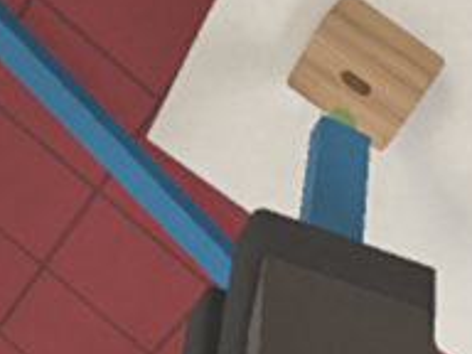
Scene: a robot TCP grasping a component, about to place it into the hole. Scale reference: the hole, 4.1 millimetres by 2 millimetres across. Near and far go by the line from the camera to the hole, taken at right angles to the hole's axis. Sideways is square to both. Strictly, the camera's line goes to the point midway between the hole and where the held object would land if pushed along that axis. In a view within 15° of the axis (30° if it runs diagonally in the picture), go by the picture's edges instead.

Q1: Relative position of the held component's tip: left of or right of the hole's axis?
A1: right
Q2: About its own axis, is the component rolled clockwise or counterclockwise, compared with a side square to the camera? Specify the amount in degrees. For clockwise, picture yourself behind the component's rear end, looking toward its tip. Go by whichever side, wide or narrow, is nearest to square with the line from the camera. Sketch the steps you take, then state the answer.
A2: Across its tip, its midline runs from (335, 107) to (350, 114)
Square to the camera, that would run from (334, 110) to (350, 112)
So it's rolled about 23° clockwise
Answer: 23° clockwise
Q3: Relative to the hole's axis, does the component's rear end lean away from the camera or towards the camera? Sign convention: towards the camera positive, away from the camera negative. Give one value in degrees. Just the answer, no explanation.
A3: 12
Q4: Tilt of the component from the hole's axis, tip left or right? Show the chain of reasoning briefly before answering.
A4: Tip at (342, 111)
20 mm back along its center line: (332, 219)
If it were straight, that would be at (262, 210)
The difference has a component of 58.8 px right
At about 9.99 px/mm, that's 58.8 / 9.99 = 5.9 mm
Its rear end leans asin(5.9 / 20) = 17° that way, so its tip points left
Answer: left
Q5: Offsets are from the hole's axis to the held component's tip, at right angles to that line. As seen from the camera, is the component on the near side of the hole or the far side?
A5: near
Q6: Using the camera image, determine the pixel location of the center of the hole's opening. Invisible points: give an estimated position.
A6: (355, 84)
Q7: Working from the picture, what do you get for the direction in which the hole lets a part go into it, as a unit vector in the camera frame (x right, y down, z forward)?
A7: [0.42, -0.60, 0.68]
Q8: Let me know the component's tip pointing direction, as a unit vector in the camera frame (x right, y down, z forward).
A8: [0.07, -0.65, 0.75]
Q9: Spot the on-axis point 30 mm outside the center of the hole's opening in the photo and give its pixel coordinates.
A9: (236, 229)
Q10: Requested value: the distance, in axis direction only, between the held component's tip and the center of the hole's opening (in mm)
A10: 7.7
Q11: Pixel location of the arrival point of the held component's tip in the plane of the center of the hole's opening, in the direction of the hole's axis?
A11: (370, 77)
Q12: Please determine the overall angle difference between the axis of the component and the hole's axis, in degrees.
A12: 21
